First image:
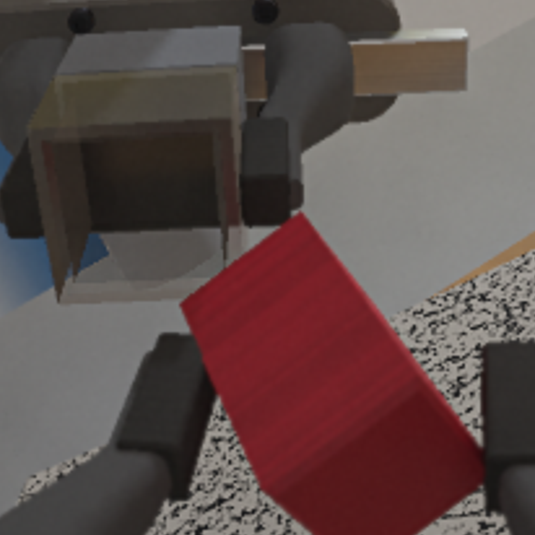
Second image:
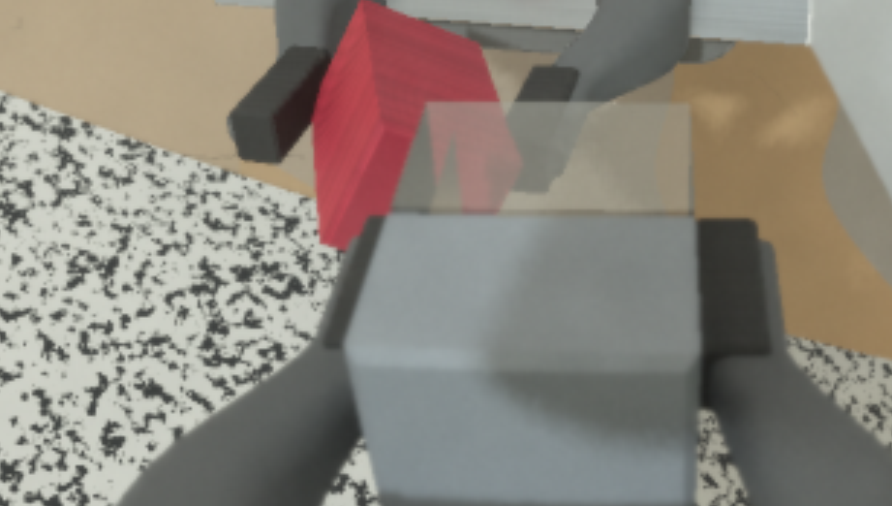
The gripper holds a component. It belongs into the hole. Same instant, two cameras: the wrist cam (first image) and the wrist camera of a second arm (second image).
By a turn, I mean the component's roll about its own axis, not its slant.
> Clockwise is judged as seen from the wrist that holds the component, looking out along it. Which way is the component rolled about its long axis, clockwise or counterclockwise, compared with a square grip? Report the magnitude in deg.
counterclockwise, 30°
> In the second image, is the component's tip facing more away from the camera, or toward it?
toward
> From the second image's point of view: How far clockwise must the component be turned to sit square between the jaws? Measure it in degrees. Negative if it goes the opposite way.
-30
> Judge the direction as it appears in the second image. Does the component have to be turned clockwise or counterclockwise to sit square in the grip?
counterclockwise
